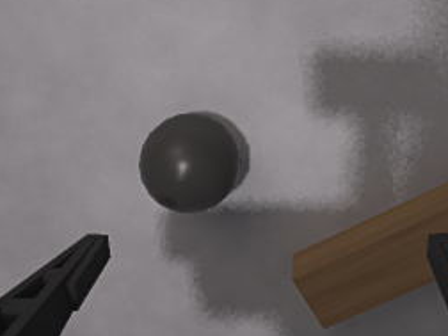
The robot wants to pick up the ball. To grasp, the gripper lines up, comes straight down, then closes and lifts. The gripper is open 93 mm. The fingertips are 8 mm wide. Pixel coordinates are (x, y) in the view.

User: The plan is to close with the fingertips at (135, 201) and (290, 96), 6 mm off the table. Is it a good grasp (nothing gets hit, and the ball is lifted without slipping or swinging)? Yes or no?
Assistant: Yes
